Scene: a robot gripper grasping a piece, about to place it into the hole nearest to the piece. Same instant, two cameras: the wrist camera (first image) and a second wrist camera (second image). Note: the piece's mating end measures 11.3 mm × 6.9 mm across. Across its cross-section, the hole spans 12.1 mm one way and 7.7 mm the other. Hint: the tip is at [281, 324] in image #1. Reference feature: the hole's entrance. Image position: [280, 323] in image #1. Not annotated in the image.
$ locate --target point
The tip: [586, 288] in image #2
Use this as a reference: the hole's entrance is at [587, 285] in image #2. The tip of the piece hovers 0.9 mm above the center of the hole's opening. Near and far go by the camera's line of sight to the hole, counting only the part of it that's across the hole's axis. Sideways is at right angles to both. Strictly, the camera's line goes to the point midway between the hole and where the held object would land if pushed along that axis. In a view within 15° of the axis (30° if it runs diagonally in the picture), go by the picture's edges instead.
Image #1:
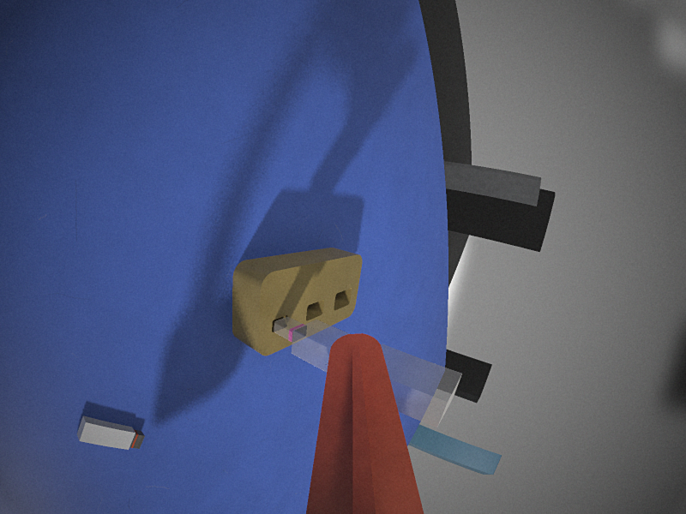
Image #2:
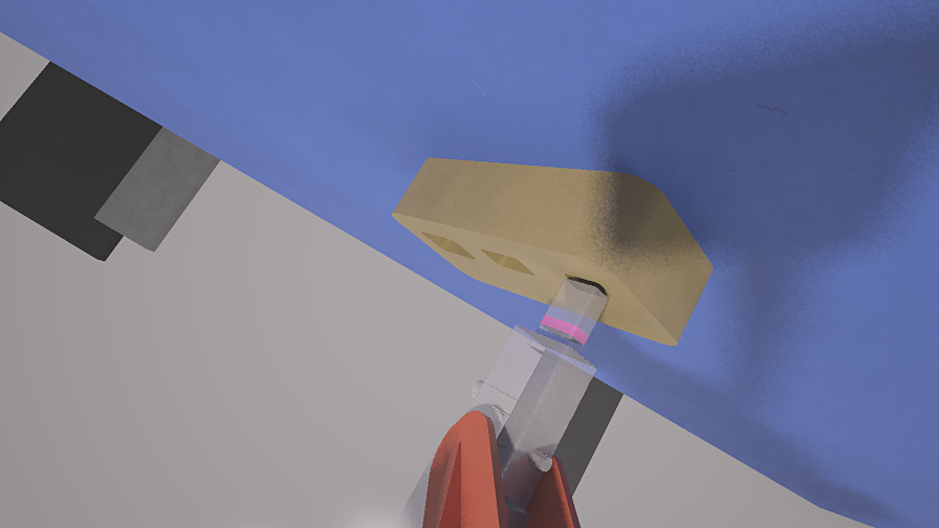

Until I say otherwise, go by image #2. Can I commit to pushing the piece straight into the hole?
Yes. It's lined up and straight, so guide it straight in.
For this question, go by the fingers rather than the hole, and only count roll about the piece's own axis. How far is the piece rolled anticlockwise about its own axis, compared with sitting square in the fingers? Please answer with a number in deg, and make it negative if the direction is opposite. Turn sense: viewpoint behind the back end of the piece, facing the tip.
-20.4
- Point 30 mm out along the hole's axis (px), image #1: [322, 345]
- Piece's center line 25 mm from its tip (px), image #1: [316, 342]
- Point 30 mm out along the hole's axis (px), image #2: [532, 387]
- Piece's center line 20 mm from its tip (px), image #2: [550, 355]
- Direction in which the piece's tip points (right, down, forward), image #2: [0.50, -0.85, 0.19]
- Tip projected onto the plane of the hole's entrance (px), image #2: [587, 285]
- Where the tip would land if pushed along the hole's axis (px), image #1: [279, 323]
